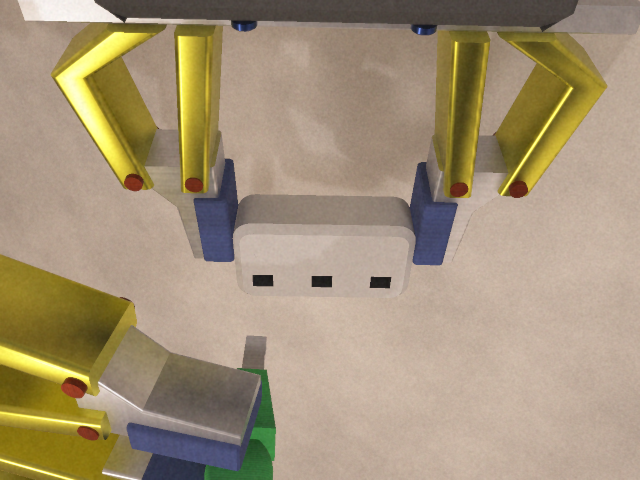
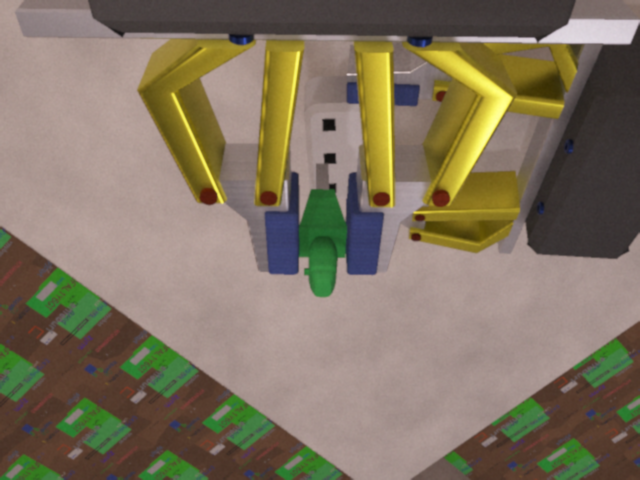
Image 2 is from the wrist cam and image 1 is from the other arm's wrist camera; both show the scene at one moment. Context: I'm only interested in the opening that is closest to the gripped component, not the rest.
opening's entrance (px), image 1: (262, 280)
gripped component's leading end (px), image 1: (256, 340)
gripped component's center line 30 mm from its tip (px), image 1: (243, 441)
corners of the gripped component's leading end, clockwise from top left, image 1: (246, 335), (266, 336), (266, 345), (246, 344)
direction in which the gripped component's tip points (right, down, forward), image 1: [0.02, -0.65, 0.76]
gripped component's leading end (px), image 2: (322, 168)
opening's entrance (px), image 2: (329, 124)
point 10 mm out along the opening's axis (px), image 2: (329, 145)
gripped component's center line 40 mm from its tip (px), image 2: (322, 270)
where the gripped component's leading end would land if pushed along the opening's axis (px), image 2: (321, 124)
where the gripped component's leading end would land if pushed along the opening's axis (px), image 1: (262, 287)
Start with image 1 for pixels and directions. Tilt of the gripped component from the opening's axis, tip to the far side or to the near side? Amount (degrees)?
near side, 1°
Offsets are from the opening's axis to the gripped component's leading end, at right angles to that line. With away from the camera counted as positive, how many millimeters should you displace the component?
-2.7 mm
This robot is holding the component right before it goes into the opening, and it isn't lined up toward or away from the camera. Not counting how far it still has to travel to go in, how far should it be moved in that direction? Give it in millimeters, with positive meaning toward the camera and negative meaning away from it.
+2.7 mm
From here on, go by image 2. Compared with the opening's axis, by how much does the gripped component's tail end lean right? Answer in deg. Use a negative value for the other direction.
-1
